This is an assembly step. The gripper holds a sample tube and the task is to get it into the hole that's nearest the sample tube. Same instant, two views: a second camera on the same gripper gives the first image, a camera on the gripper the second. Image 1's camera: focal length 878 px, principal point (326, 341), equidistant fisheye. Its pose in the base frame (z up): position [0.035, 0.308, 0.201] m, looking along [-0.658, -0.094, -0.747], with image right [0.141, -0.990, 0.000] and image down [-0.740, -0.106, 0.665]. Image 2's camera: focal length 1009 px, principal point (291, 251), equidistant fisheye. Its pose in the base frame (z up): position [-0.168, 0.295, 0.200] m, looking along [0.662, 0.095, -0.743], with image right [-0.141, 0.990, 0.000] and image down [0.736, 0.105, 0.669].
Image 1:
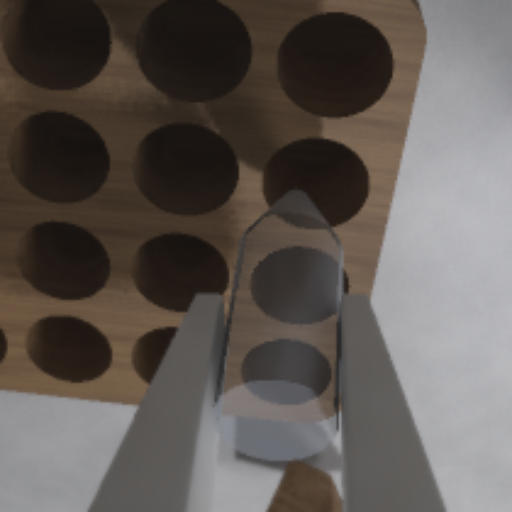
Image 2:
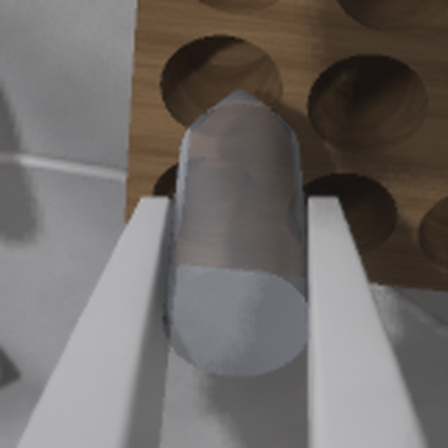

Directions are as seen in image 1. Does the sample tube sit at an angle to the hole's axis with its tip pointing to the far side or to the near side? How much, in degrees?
near side, 4°

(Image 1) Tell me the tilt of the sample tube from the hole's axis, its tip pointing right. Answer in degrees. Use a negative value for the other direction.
2

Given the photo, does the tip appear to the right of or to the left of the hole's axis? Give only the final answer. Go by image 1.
left

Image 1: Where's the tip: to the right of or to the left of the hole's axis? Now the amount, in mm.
left, 4 mm
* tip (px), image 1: (296, 199)
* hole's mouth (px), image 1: (315, 185)
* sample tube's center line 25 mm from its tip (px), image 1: (288, 276)
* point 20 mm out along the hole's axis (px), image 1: (314, 237)
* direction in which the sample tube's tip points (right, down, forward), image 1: [0.03, -0.71, 0.71]
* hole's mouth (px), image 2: (221, 88)
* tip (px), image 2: (241, 101)
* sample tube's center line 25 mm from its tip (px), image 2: (239, 177)
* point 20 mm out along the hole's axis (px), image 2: (214, 150)
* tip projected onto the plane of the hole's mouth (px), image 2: (242, 86)
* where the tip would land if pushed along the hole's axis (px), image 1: (296, 186)

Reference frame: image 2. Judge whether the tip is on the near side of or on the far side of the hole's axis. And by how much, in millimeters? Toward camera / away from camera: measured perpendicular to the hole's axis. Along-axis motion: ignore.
near side, 1 mm

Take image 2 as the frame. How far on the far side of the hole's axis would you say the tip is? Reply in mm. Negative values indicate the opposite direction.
-1
